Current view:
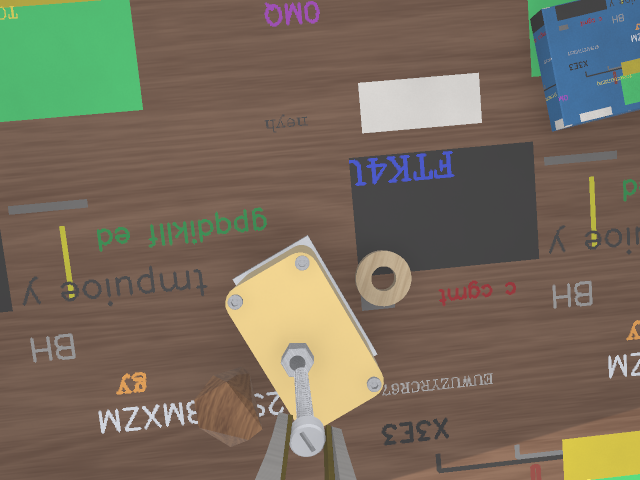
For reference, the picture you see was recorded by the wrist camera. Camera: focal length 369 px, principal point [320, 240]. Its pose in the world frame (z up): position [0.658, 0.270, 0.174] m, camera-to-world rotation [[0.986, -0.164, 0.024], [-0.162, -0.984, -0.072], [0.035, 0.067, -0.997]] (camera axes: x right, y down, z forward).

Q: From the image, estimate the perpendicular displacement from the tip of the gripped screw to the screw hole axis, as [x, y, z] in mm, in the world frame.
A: [-1.1, 3.2, 0.0]
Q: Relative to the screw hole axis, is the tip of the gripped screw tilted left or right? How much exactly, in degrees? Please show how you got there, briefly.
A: Tip at [300, 373]
30 mm back along its center line: [305, 419]
If it were straight, that would be at [299, 411]
The difference has a component of 6.4 px right
At about 2.96 px/mm, that's 6.4 / 2.96 = 2.2 mm
Its tail end leans asin(2.2 / 30) = 4° that way, so its tip points left
Answer: left, 4°
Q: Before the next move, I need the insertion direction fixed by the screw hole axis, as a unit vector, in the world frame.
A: [0.00, 0.00, -1.00]
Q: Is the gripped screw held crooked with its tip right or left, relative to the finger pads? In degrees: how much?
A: left, 7°
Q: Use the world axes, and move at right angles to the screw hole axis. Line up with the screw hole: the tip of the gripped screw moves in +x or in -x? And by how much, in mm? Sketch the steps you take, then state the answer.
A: Move right ≈ -1.7 mm, along [0.98, -0.21, 0.00]
Move away from the camera ≈ -2.9 mm, along [-0.21, -0.98, 0.00]
x: -1.7 × 0.98 + -2.9 × -0.21 = -1.1 mm
Answer: -x, 1.1 mm
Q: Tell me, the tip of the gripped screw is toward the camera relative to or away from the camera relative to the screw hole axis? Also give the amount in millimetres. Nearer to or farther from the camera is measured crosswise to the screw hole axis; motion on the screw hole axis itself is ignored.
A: away, 2.9 mm
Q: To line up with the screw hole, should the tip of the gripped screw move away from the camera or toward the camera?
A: toward
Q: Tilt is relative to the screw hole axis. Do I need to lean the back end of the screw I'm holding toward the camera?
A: Yes.
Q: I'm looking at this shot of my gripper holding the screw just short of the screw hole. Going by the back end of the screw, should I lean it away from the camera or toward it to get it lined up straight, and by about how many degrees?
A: Toward the camera, 5°
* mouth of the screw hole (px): [297, 363]
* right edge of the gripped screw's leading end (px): [307, 373]
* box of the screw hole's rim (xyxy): [289, 355, 305, 371]
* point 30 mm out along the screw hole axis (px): [295, 398]
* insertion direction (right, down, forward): [-0.04, -0.07, 1.00]
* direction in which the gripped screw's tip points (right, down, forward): [-0.10, -0.16, 0.98]
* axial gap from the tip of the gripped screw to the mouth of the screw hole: 3.3 mm
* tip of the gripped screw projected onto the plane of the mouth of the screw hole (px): [301, 370]
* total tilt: 7°
